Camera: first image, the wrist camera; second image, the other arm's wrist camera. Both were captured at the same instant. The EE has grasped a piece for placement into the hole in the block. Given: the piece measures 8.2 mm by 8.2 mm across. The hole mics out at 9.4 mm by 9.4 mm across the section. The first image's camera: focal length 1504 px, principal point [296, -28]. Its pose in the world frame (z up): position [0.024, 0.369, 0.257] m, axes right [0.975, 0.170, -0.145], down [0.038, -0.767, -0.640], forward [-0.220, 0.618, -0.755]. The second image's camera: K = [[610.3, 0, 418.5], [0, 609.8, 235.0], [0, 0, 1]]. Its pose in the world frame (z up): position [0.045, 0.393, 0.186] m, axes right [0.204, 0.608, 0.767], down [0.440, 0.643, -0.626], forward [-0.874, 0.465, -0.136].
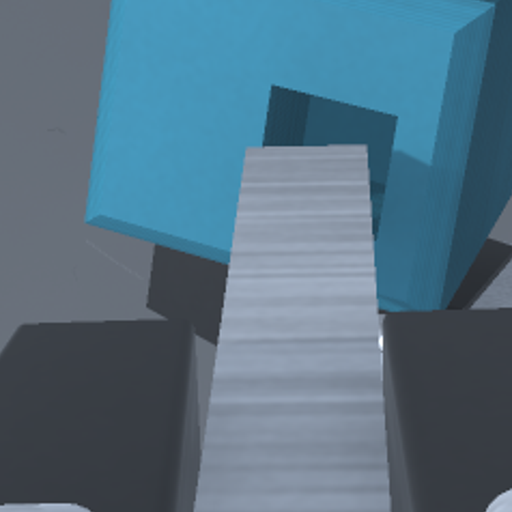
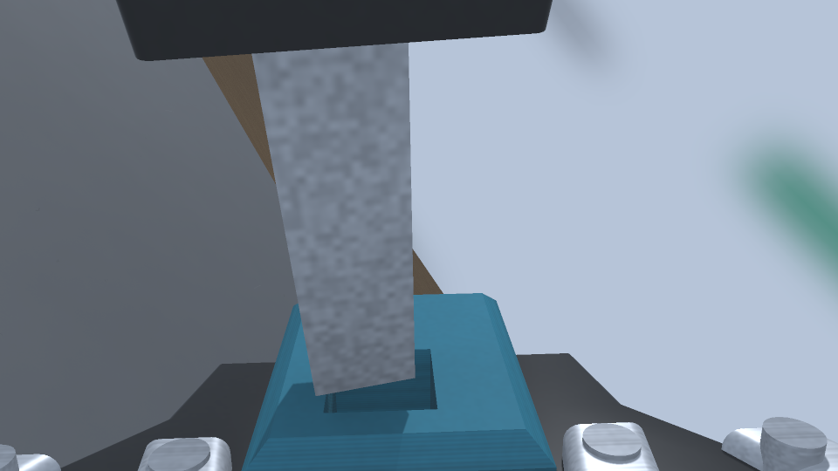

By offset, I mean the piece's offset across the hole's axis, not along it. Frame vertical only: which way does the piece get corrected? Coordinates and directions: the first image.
Toward the top

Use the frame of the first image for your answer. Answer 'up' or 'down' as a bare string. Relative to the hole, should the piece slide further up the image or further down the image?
up

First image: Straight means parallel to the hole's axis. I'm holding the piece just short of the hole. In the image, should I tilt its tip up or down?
Down

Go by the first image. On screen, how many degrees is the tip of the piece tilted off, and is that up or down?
4°, up
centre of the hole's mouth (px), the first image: [323, 162]
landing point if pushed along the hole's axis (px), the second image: [360, 380]
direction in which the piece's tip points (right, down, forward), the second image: [0.01, 0.78, 0.63]
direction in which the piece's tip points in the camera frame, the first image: [0.02, -0.26, 0.97]
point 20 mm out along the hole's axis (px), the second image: [373, 158]
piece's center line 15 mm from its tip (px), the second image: [344, 210]
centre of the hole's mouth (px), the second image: [381, 378]
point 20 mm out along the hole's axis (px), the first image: [219, 266]
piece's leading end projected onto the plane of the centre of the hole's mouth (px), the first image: [321, 187]
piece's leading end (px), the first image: [307, 202]
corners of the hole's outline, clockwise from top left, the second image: [332, 351], [430, 349], [437, 409], [323, 413]

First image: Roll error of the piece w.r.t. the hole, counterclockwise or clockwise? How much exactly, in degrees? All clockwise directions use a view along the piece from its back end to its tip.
10° counterclockwise

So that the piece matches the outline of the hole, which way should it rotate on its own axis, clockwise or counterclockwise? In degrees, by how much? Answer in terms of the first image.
10° clockwise
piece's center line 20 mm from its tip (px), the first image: [303, 346]
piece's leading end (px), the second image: [358, 349]

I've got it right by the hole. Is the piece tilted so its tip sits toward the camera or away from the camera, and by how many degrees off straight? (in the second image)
Tip away from the camera, 18°

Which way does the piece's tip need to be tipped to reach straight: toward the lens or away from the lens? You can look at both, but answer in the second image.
Toward the lens, by 18°.
